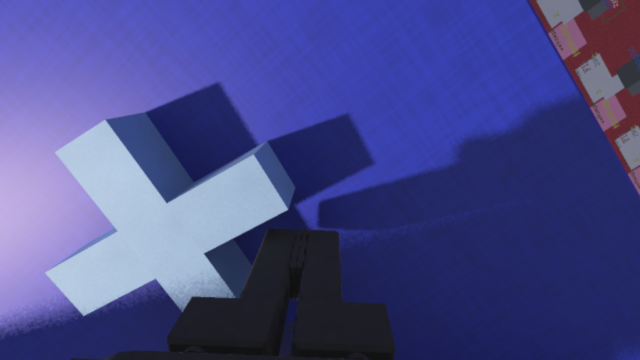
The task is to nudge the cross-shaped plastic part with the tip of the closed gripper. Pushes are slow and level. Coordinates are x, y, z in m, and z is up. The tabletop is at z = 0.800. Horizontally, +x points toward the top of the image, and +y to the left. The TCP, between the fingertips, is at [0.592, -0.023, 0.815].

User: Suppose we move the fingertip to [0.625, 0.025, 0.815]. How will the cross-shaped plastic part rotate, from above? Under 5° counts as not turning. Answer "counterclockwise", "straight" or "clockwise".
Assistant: counterclockwise

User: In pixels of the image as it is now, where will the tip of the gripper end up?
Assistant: [182, 166]

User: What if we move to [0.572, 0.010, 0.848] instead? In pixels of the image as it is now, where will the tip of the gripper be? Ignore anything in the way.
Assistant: [203, 338]

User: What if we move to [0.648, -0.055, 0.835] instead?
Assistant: [397, 114]
